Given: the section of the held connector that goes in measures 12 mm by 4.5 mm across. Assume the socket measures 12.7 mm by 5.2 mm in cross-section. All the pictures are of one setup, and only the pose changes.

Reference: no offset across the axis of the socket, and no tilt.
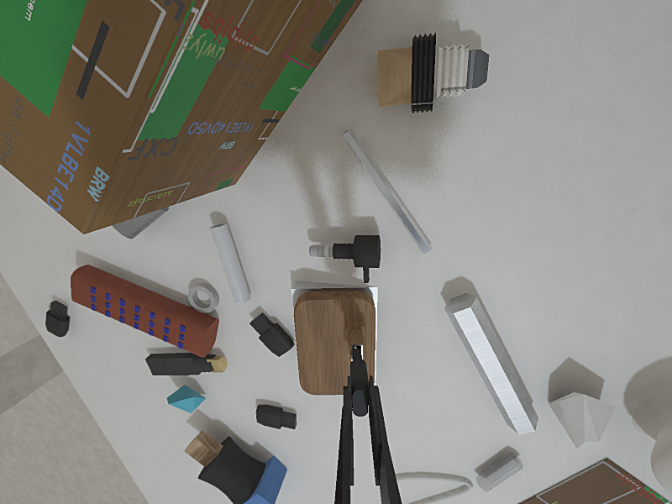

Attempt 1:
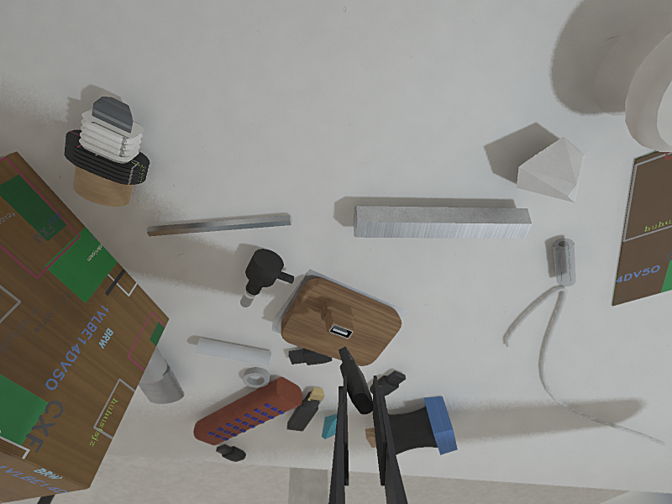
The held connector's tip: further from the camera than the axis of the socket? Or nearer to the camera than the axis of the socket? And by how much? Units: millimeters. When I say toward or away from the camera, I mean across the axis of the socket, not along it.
3 mm further

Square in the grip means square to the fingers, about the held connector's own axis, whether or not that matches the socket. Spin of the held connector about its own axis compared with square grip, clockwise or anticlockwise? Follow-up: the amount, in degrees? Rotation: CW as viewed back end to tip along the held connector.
24° anticlockwise

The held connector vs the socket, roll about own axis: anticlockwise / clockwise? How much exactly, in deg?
34° clockwise
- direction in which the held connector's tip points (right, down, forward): [-0.21, -0.44, 0.87]

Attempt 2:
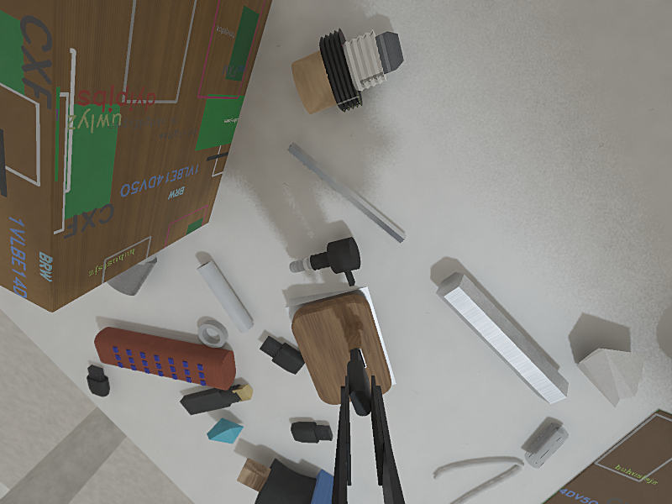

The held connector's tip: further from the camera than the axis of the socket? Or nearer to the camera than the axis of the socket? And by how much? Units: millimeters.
2 mm nearer

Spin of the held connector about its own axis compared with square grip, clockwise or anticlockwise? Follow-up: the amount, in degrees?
16° anticlockwise

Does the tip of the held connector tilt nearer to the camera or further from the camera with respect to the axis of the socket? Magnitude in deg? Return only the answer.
0°

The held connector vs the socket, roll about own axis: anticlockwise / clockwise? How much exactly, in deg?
1° anticlockwise

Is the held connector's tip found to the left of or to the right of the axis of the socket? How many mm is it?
1 mm left
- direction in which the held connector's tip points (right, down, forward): [0.01, -0.37, 0.93]

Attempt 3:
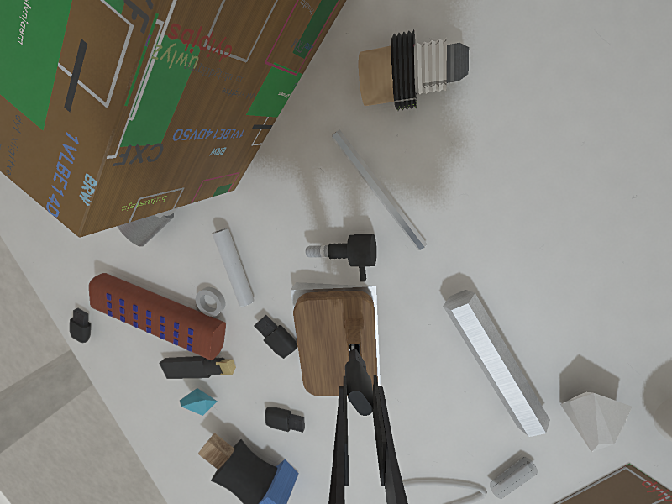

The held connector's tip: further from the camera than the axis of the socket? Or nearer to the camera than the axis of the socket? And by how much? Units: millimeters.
1 mm further

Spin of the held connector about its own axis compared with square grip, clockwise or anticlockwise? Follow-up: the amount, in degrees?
29° anticlockwise

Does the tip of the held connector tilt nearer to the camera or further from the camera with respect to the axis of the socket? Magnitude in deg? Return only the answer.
1° nearer

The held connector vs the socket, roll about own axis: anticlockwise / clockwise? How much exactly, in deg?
26° anticlockwise

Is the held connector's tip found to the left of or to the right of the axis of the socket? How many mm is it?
1 mm right
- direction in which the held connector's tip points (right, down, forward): [0.01, -0.36, 0.93]

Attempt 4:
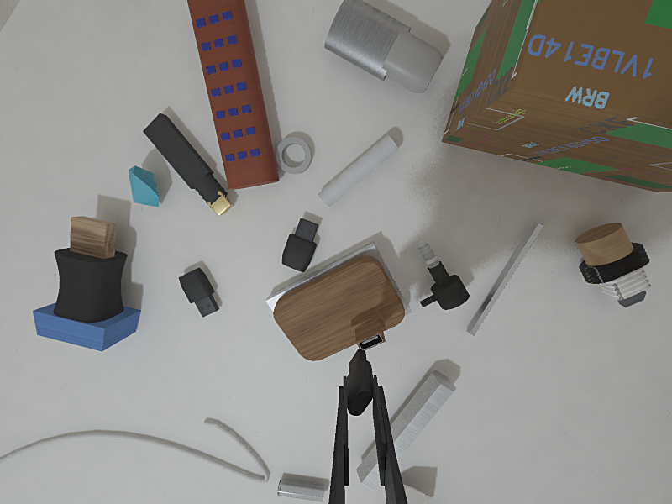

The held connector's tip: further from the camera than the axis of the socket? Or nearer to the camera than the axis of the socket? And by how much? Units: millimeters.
4 mm further

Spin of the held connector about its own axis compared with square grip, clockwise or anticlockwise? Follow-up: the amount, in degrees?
28° clockwise

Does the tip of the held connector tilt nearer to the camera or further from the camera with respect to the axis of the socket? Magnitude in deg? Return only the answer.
0°

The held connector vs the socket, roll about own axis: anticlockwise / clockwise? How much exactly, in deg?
34° anticlockwise

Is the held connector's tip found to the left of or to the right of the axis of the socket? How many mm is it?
8 mm left
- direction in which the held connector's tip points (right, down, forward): [0.01, -0.36, 0.93]
